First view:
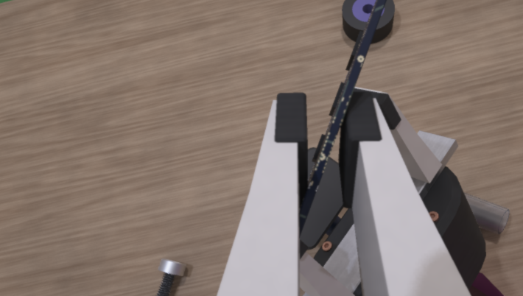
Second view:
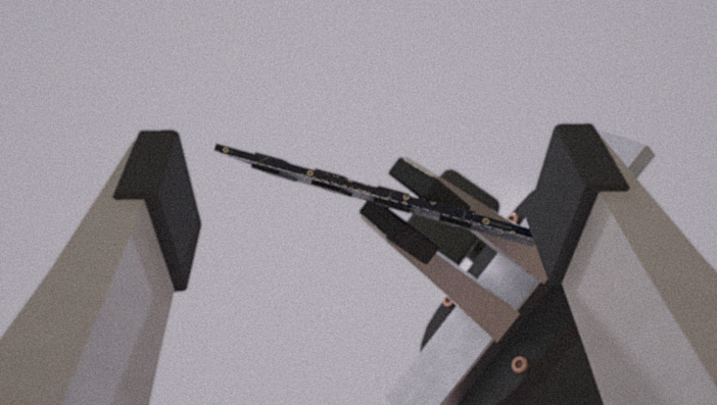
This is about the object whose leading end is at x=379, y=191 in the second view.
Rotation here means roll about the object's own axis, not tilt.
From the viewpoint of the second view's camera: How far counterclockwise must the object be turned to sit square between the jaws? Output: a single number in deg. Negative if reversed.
-21

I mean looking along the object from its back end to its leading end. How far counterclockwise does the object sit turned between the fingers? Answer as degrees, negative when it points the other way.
-21

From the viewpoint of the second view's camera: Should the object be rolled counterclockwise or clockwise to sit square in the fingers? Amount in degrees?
21 degrees clockwise

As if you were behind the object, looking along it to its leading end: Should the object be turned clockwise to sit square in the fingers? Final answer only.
no
